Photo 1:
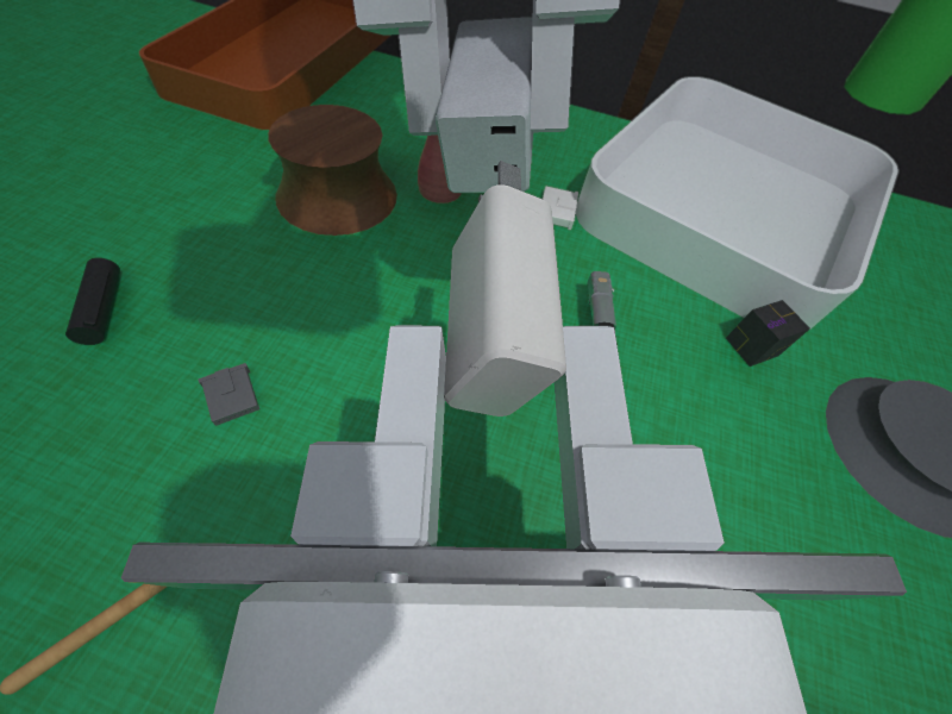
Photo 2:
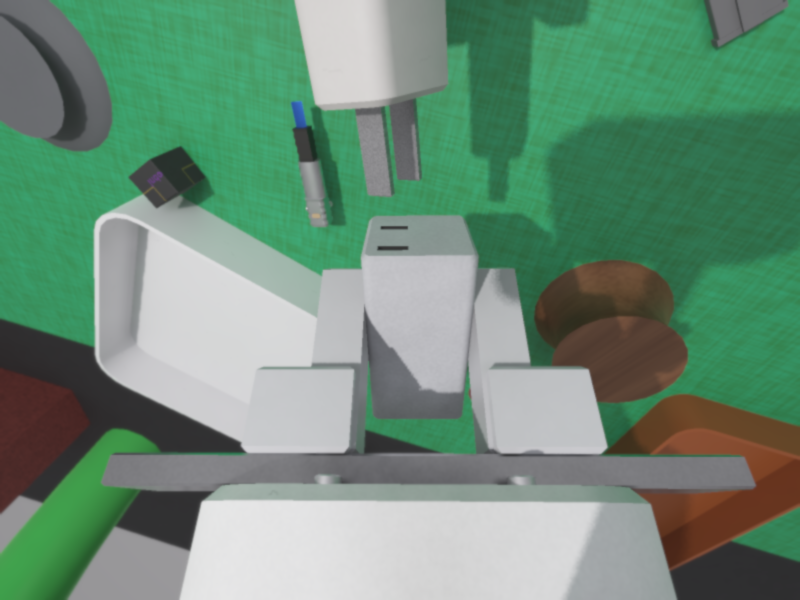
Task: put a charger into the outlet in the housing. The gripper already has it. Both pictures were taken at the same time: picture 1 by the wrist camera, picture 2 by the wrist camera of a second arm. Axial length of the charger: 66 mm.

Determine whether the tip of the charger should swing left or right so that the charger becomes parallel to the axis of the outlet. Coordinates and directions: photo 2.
left
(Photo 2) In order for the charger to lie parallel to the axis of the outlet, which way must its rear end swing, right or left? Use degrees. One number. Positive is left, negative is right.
-5
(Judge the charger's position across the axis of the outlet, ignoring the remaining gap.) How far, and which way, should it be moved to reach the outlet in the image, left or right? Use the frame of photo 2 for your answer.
1 mm left
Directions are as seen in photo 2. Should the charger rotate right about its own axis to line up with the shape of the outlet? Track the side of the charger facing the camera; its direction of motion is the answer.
yes
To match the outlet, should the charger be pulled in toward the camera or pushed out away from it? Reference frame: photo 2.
Pulled in
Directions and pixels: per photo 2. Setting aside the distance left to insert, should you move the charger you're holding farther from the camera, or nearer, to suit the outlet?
Nearer
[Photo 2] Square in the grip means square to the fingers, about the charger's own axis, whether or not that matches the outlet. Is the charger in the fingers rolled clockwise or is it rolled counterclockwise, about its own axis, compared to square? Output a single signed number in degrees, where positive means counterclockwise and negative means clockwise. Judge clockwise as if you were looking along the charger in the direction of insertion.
-25
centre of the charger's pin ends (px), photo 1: (498, 182)
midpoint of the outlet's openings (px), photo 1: (504, 149)
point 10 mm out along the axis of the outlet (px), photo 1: (501, 172)
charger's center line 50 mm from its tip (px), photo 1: (500, 327)
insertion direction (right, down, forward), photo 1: [0.11, -0.86, 0.49]
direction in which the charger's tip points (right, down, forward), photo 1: [0.02, -0.87, 0.50]
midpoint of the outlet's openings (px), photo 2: (393, 237)
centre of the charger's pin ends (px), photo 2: (396, 187)
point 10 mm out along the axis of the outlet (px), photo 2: (392, 197)
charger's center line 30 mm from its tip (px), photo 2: (378, 33)
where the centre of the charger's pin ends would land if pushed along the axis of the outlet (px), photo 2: (397, 233)
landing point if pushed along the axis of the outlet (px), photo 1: (502, 156)
